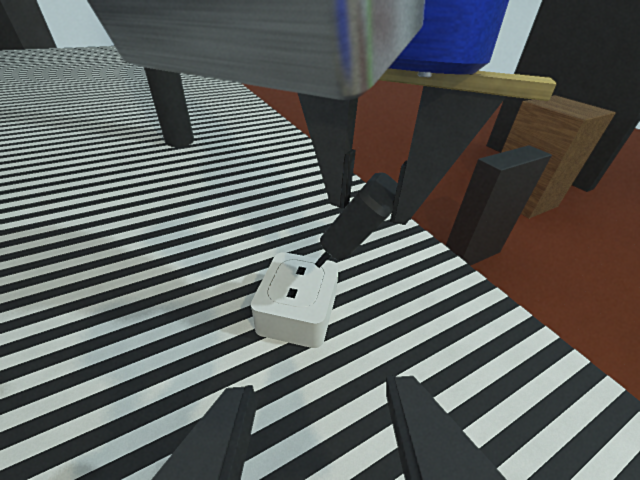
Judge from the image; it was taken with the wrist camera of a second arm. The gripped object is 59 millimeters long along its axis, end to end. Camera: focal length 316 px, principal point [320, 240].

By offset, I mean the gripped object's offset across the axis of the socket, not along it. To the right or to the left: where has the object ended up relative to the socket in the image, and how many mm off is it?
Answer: To the right, 18.9 mm
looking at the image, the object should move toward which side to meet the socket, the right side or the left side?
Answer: the left side
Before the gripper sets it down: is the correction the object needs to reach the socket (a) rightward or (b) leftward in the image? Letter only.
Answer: b
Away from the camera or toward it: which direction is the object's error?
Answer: Toward the camera.
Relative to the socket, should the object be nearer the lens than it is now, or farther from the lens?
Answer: Farther
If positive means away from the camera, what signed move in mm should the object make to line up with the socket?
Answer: +5.8 mm
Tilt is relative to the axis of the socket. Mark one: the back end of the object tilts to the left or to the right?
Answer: right
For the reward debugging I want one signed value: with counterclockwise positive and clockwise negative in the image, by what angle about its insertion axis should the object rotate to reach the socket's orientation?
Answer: 13°
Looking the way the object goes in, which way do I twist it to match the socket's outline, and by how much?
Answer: Counterclockwise, 13°
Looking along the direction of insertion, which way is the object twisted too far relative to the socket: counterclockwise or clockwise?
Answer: clockwise
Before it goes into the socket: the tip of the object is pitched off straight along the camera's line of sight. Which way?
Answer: Away from the lens
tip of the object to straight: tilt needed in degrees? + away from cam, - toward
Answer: -7°
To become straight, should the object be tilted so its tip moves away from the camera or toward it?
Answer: It should be tilted so its tip moves toward the camera.
